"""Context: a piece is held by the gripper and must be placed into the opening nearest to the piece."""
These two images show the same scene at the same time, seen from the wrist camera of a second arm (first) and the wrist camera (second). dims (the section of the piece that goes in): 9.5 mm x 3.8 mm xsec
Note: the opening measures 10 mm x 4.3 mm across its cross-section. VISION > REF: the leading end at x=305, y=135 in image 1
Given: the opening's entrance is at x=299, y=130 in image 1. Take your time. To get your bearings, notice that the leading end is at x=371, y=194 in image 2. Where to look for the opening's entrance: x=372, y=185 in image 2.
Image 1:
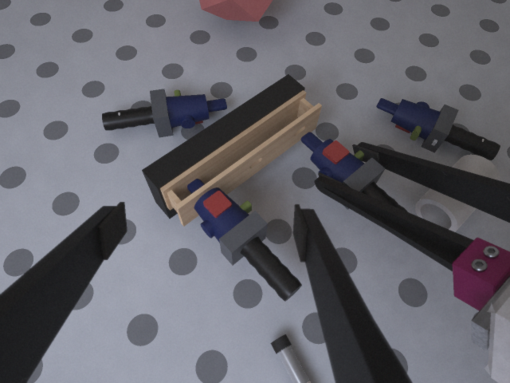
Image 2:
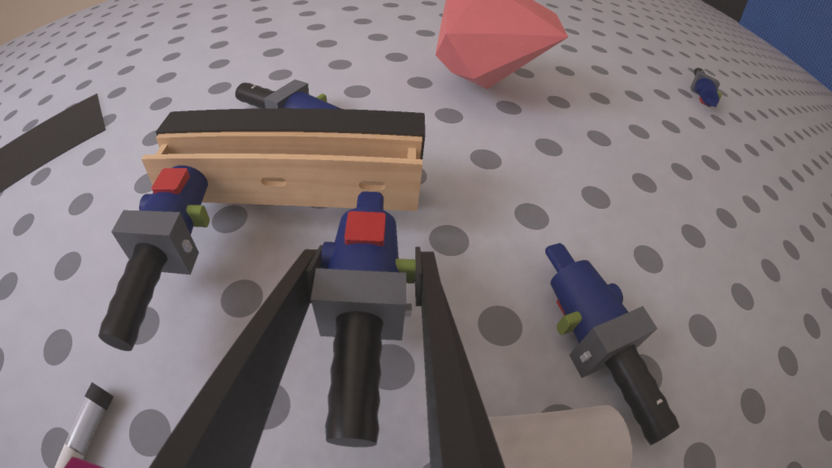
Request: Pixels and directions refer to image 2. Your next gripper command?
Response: It's lined up and straight, so push it straight in.
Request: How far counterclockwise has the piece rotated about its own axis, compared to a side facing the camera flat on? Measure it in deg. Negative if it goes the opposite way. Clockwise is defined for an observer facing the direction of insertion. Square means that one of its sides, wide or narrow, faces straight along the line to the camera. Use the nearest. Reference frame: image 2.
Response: 4
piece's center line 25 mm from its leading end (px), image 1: x=333, y=160
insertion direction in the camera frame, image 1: [-0.66, -0.67, 0.34]
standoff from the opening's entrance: 4.9 mm
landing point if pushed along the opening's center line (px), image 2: x=372, y=185
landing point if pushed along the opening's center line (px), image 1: x=299, y=131
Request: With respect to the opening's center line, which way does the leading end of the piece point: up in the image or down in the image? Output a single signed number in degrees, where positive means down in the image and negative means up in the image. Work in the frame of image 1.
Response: 0
